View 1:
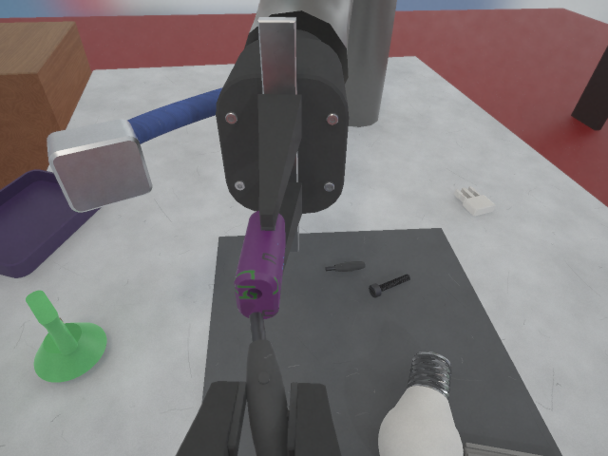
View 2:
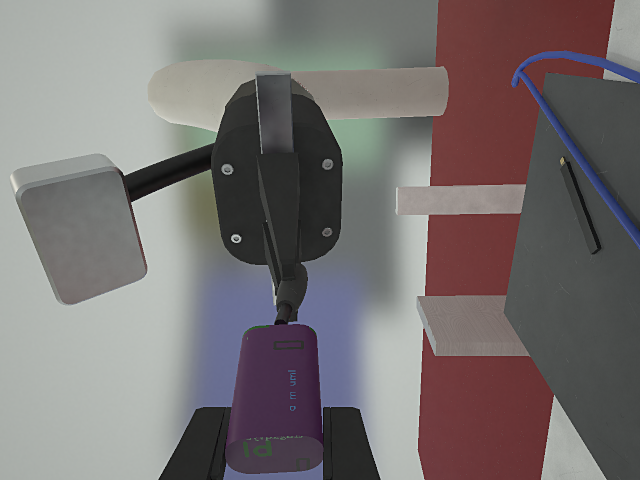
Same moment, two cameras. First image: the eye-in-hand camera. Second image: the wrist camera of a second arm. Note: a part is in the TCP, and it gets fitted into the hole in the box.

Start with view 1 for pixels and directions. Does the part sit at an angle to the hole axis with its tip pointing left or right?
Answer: Left

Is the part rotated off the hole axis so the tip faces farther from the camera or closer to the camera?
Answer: Closer

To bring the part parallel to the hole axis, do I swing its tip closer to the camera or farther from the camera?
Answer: Farther

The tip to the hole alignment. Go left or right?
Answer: Left

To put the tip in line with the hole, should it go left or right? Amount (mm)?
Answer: Left, 1.3 mm

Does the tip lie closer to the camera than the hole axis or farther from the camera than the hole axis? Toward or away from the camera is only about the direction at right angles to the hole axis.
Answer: Farther

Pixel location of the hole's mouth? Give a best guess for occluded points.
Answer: (254,293)

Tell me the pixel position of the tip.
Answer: (256,315)

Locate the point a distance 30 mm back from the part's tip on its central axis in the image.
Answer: (271,438)

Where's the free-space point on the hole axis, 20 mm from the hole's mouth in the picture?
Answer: (243,358)

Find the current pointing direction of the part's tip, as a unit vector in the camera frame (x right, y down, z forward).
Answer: [-0.20, -0.68, 0.71]

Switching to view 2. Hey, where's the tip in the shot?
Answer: (280,324)

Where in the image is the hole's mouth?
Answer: (269,338)

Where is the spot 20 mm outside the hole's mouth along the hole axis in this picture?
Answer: (273,287)

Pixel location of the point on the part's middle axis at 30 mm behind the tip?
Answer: (296,277)

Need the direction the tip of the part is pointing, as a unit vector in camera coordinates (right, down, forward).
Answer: [-0.08, 0.31, -0.95]

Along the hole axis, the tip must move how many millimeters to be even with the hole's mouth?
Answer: 5.4 mm

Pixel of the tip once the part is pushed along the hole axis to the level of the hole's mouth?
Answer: (279,340)

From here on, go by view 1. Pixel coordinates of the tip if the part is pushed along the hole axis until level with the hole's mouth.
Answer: (258,300)

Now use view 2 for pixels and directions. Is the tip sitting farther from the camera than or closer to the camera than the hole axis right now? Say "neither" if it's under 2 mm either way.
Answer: neither

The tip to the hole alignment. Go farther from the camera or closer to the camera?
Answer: Closer

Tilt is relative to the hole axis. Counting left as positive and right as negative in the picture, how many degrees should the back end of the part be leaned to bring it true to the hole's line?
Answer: 9°
